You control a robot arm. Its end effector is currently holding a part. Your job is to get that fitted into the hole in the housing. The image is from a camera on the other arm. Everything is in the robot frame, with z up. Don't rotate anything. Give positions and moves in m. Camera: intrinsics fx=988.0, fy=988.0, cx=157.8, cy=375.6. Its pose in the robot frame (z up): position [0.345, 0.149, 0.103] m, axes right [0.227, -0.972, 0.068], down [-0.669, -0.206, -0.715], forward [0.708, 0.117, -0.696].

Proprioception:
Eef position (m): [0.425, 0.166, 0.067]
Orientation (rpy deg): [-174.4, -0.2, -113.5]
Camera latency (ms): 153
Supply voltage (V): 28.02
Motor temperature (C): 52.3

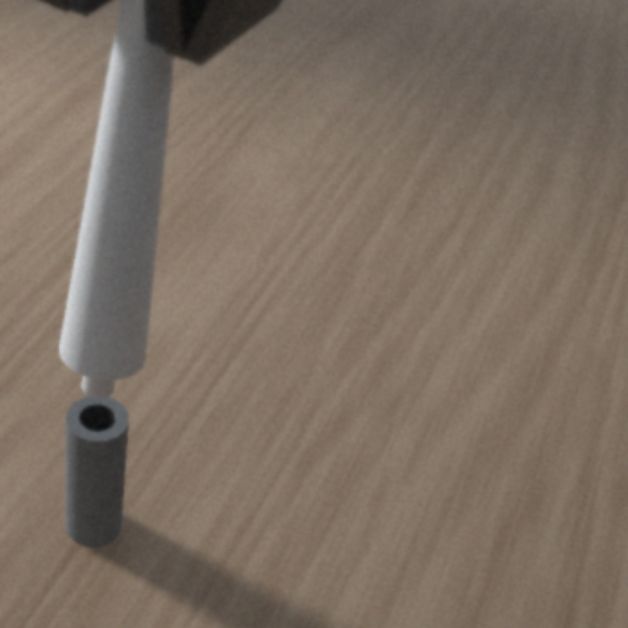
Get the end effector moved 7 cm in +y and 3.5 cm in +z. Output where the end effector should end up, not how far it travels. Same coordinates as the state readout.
[0.425, 0.236, 0.102]
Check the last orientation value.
[-174.4, -0.2, -113.5]
